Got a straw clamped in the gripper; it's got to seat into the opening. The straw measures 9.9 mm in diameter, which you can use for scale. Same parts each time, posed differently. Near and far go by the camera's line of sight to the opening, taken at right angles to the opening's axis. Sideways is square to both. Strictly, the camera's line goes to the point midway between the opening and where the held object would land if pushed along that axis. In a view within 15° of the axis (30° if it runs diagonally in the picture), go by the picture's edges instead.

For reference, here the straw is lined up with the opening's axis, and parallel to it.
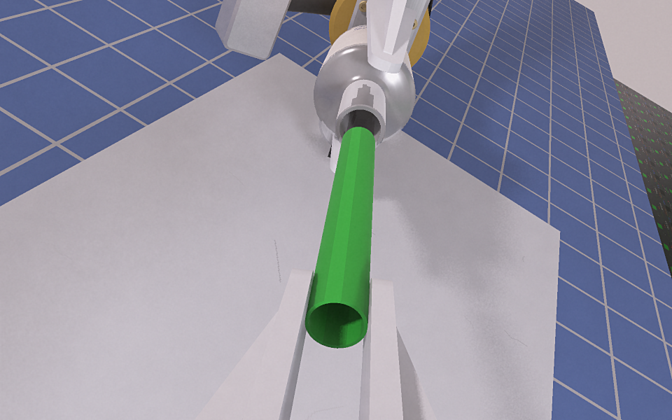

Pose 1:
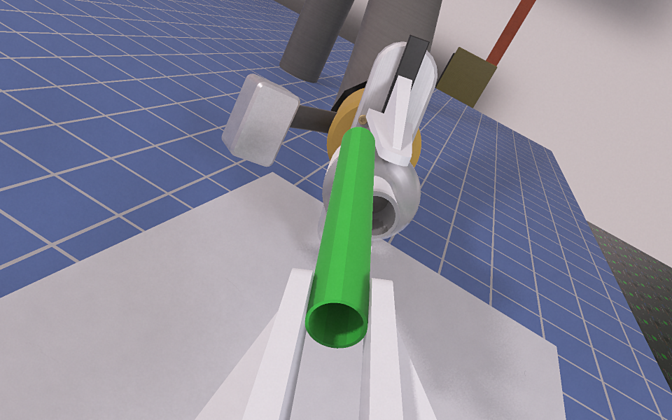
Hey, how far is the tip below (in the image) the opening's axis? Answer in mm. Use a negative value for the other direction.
-24.1

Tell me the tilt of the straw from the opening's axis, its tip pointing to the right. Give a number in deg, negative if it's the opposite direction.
2.8

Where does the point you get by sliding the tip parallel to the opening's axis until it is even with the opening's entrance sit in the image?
[358, 140]

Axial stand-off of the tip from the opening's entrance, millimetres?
Hard to tell when looking along the axis: probably 0 to 17 mm. A look from the side would help.

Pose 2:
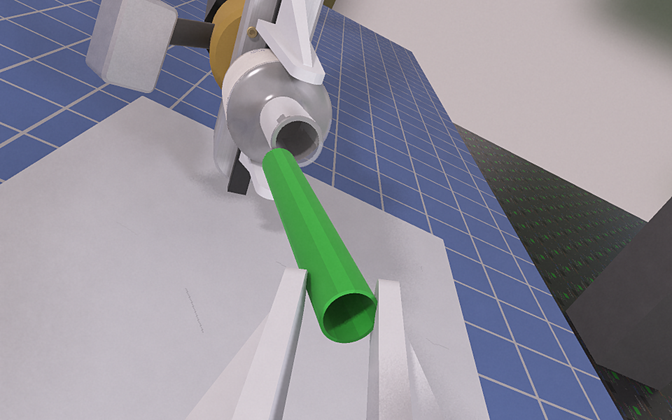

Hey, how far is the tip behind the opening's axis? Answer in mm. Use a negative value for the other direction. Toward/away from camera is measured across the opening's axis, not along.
2.5

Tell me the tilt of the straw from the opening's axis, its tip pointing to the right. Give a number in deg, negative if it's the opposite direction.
-0.2

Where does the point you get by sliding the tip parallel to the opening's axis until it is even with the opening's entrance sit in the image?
[277, 162]

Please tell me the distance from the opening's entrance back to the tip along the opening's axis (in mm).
1.9

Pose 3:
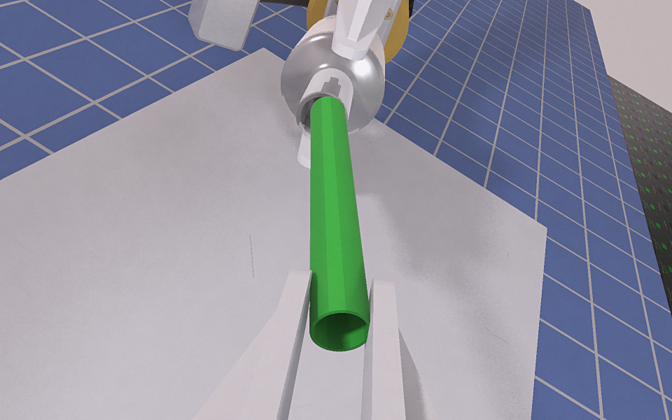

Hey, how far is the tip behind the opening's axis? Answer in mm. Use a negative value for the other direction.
-5.2

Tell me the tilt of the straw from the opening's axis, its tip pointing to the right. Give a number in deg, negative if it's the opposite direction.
-9.1

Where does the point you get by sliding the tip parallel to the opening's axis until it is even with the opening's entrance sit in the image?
[330, 103]

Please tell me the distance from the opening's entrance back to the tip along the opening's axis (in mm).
9.0

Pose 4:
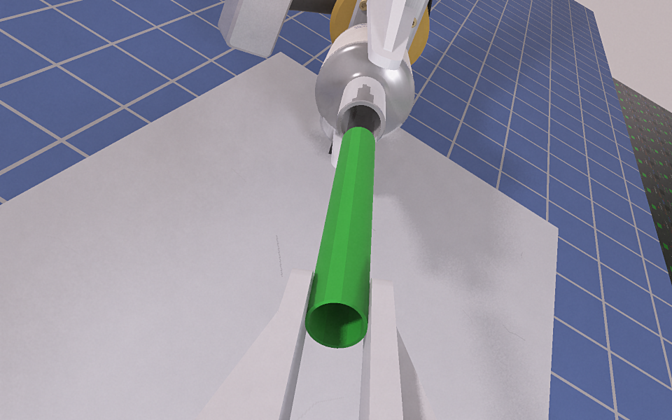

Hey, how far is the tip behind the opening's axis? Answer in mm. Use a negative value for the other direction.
0.0

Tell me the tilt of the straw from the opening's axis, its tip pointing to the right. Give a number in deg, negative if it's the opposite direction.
0.0

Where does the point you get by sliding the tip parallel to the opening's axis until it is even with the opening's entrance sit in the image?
[360, 124]

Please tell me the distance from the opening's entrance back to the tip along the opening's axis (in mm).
16.2

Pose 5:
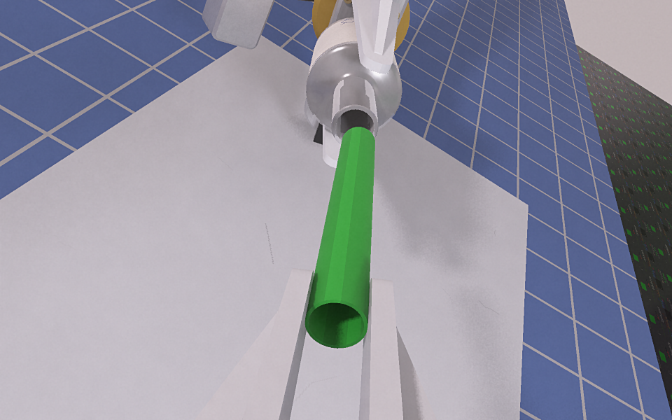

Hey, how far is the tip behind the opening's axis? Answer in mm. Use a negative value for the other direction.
-5.2

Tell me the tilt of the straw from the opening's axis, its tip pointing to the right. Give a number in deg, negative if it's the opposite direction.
3.4

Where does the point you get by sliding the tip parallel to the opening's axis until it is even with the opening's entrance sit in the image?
[357, 113]

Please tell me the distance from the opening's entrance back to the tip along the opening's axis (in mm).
23.8

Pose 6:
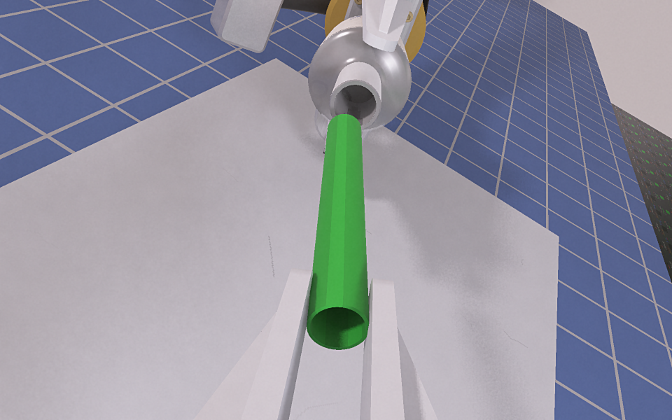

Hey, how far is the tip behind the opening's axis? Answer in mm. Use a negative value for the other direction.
4.5

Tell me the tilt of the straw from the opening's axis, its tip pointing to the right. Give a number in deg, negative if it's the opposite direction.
-4.0

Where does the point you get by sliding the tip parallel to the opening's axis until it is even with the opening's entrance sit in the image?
[346, 119]

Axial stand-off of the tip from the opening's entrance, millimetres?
Hard to tell when looking along the axis: probably 4 to 21 mm. A look from the side would help.
